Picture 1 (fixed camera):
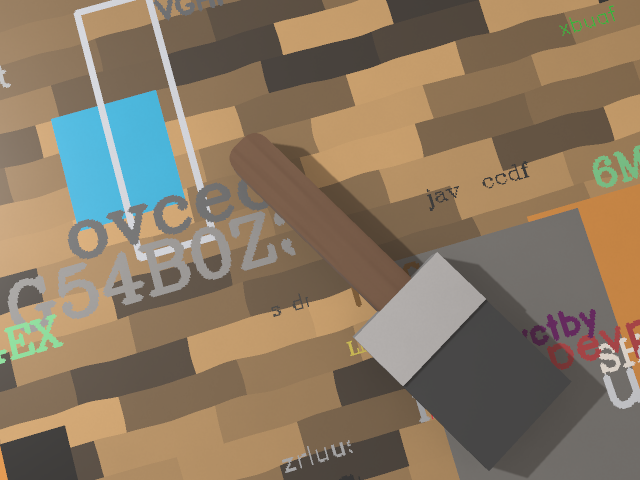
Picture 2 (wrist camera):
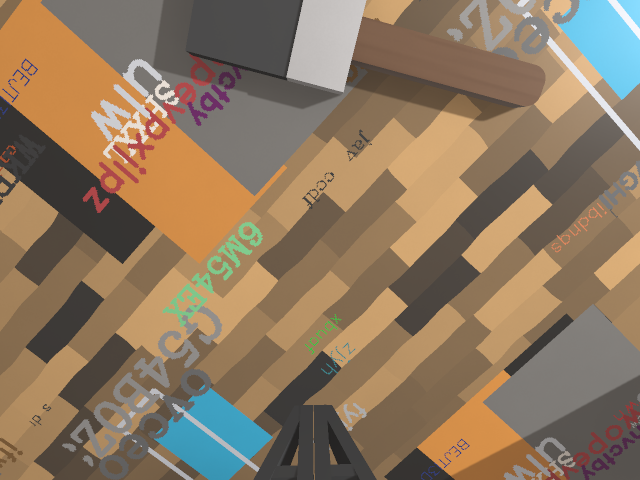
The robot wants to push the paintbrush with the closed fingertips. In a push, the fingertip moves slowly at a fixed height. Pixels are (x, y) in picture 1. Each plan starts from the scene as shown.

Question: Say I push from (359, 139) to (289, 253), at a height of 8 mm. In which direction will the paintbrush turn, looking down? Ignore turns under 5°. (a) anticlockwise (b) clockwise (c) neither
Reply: a

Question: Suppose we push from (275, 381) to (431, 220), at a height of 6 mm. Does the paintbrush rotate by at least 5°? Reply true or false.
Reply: true

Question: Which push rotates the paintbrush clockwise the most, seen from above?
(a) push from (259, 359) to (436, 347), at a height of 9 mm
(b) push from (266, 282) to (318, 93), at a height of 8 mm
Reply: (b)
